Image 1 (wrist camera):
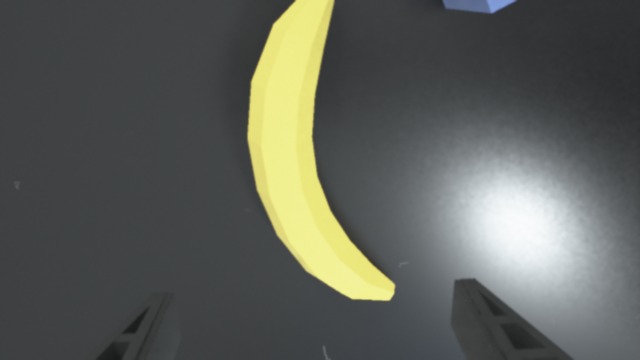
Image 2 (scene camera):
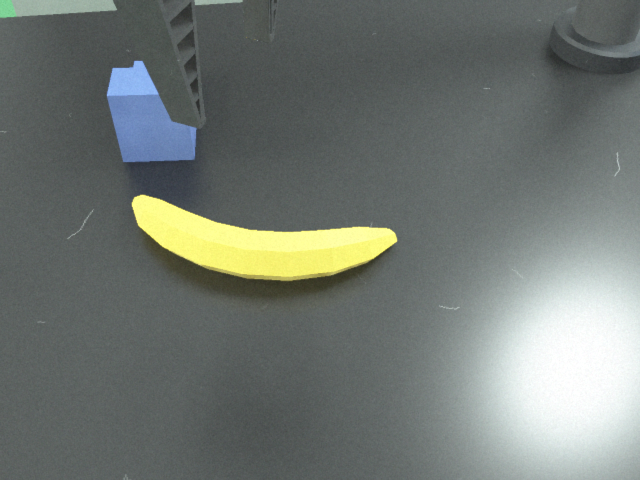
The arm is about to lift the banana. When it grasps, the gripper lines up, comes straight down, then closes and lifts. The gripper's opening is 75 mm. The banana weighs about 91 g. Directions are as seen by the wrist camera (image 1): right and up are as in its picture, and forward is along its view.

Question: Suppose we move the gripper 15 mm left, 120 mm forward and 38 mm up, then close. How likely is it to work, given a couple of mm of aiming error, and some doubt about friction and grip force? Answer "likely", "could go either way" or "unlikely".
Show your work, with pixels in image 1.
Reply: Open fingertips: (219, 178) and (360, 172)
Their height above the table: 7 mm
Way in: clear.
The fingers overlap it by 21 mm from their tips.
Width at the pads: 34 mm
Once gripped, the pads press on it about 5° from head-on.
Weight: about 91 g
Center of mass: (305, 178), 10 mm horizontally from the middle of where it's gripped
The pads can hold that.
Answer: likely

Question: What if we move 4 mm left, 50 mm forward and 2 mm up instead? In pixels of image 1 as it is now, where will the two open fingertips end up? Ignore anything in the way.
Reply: (208, 272) and (404, 263)

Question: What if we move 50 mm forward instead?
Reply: (218, 276) and (414, 267)

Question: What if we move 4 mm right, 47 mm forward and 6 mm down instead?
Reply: (227, 295) and (426, 285)

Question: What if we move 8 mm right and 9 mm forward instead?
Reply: (213, 305) and (469, 293)

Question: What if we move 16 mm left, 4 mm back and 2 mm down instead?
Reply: (114, 324) and (397, 311)
